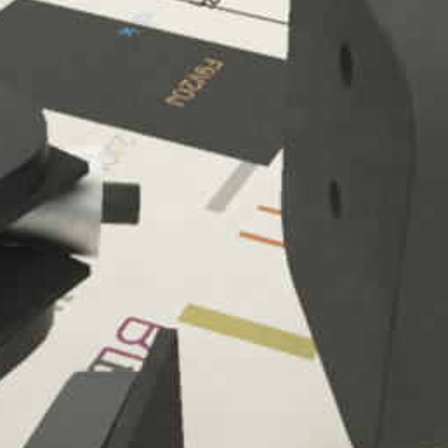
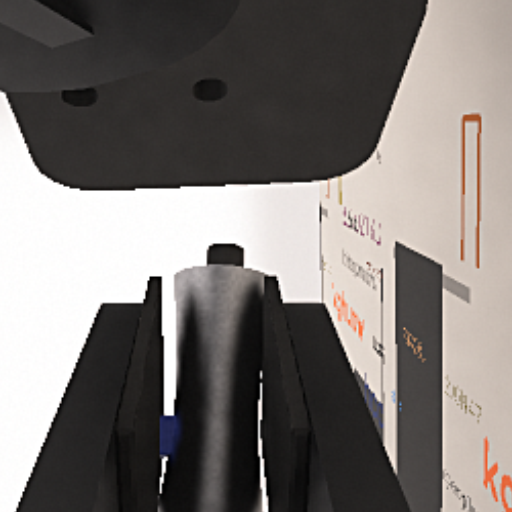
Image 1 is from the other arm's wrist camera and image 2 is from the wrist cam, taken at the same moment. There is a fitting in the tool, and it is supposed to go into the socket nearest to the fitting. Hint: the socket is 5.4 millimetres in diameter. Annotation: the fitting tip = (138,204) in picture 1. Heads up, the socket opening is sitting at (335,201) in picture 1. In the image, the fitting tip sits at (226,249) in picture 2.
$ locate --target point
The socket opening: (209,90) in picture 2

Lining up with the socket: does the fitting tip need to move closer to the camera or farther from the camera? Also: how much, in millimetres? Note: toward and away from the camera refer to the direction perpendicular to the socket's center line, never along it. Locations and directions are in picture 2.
closer, 4.8 mm
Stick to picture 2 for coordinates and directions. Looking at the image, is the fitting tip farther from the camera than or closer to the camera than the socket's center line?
farther
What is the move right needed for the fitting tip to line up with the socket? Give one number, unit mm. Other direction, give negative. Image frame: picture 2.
-0.8
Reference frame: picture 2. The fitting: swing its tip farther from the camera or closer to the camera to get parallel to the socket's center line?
farther
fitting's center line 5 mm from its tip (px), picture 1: (96,202)
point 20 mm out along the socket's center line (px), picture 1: (171,217)
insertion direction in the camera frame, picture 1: [0.96, -0.11, 0.26]
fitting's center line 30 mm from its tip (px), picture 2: (212,479)
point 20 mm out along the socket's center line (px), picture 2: (217,212)
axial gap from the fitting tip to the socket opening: 23.2 mm
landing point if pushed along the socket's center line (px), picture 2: (216,109)
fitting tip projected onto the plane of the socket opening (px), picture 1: (325,186)
